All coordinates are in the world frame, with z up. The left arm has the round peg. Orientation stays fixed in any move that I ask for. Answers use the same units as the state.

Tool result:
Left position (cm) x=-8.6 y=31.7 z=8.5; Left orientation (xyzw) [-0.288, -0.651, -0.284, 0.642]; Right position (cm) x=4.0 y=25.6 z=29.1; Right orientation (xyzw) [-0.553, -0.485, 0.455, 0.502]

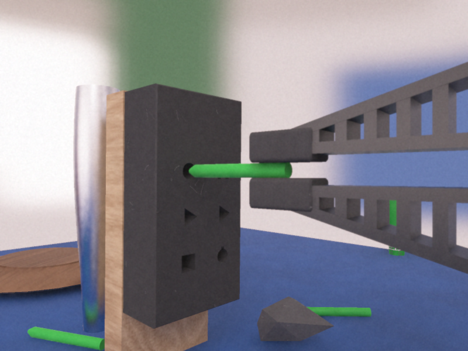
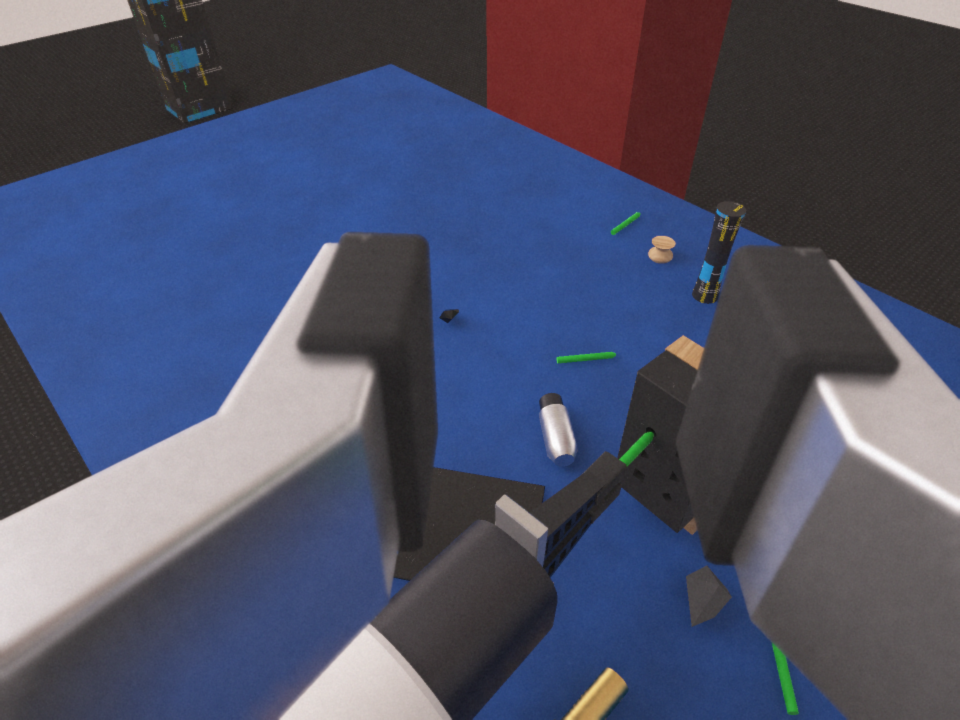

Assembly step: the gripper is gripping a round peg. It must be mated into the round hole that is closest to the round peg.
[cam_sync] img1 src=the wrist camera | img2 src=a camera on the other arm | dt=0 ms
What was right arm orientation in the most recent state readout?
[-0.553, -0.485, 0.455, 0.502]

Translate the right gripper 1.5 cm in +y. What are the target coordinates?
x=4.0 y=27.1 z=29.1
